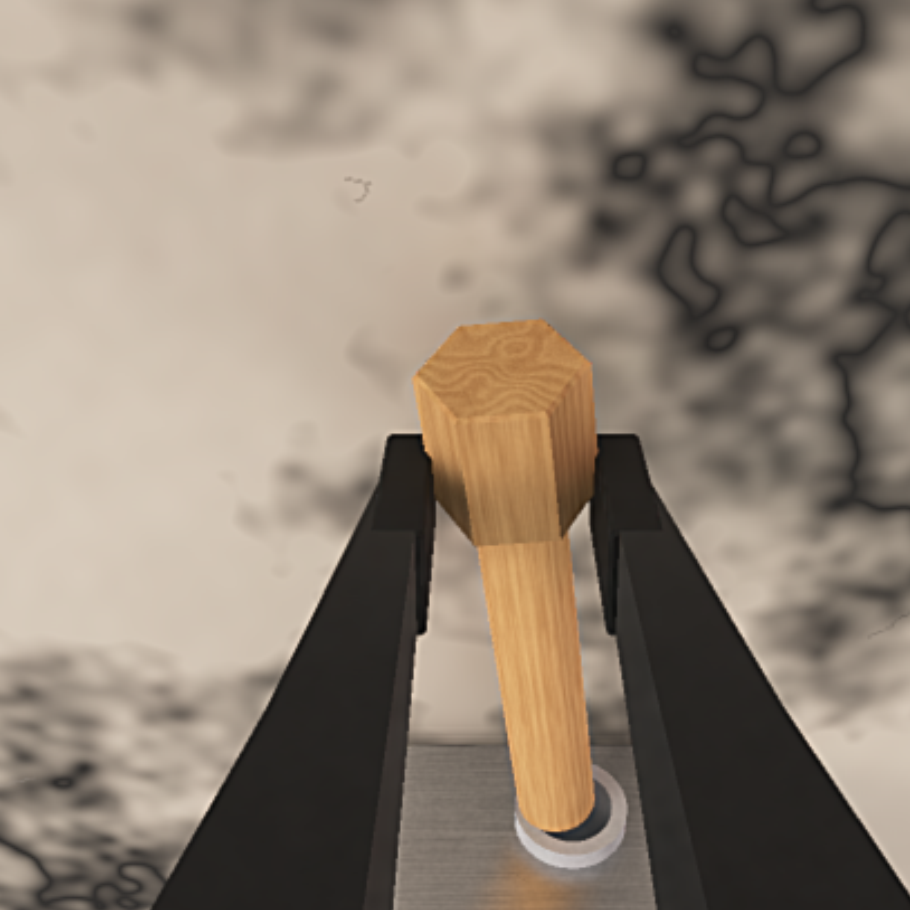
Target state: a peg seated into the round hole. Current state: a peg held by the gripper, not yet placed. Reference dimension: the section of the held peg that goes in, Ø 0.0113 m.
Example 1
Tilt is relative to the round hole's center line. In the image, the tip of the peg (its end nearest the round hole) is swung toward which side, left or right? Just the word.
right

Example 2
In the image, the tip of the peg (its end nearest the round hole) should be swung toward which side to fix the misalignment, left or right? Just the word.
left

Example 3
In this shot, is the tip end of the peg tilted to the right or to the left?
It's tilted to the right.

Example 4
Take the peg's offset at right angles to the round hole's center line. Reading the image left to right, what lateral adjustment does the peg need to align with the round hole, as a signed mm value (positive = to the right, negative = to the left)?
+2.2 mm

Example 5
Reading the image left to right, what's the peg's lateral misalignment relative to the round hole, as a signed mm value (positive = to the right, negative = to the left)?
-2.2 mm

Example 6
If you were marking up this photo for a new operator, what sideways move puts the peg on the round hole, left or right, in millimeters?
Right, 2.2 mm

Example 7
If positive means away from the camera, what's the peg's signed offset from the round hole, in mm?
+0.6 mm

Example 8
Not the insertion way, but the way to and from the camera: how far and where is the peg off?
0.6 mm too far from the camera

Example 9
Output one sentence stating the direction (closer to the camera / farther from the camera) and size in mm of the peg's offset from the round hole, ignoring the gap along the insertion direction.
The peg is 0.6 mm farther from the camera.
